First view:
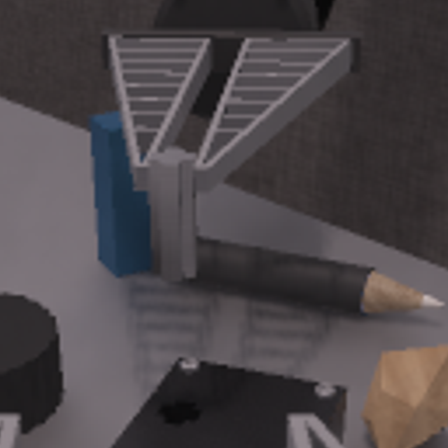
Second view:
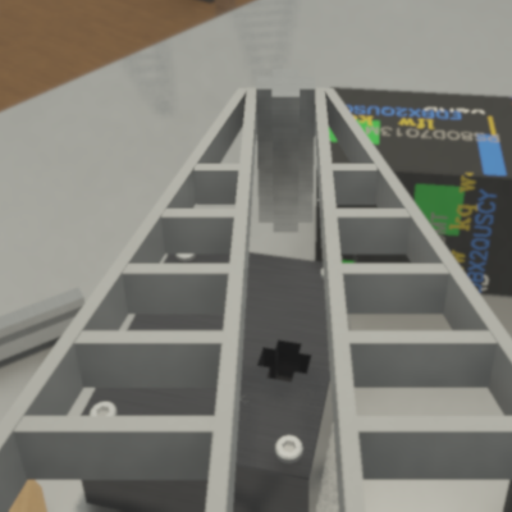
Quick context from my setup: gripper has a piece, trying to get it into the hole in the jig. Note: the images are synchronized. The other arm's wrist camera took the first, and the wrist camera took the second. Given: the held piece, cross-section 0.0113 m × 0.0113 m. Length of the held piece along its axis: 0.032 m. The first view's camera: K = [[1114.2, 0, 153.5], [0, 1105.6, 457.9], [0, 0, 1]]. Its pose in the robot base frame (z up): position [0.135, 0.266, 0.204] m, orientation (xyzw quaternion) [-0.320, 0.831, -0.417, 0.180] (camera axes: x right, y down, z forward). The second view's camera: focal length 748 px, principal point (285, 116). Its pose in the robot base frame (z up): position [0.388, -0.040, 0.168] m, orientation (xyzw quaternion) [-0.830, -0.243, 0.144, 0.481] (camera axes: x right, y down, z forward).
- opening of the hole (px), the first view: (179, 412)
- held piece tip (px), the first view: (175, 272)
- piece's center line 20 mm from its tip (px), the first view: (173, 201)
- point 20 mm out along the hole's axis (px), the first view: (178, 353)
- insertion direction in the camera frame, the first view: [0.03, 0.81, 0.59]
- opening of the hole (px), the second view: (284, 360)
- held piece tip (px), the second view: (285, 215)
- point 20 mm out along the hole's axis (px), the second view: (284, 299)
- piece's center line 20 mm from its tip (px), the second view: (285, 135)
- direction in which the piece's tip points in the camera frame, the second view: [0.00, 0.86, 0.51]
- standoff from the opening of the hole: 44.7 mm
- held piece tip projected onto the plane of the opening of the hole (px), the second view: (286, 363)
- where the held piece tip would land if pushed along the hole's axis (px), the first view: (178, 411)
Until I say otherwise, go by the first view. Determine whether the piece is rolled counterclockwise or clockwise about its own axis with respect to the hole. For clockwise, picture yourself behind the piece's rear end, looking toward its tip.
counterclockwise
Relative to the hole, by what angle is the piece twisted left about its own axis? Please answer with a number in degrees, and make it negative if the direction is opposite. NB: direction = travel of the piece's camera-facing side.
-12.3
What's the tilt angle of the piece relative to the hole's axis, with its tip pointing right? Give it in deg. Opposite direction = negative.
+0.2
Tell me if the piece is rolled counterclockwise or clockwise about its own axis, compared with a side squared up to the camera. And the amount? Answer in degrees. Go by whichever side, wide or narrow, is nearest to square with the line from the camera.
Unclear from this view: somewhere between 40.0° clockwise and 2.0° clockwise. I'd look again from closer, or from another side.
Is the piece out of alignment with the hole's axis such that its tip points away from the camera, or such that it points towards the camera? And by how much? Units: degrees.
0.7° towards
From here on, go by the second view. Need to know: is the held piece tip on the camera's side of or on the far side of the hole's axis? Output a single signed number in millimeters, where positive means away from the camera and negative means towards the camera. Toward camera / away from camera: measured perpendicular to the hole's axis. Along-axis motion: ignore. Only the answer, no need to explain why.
-0.9
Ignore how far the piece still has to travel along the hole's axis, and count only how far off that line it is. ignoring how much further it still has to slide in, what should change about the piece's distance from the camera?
make it farther
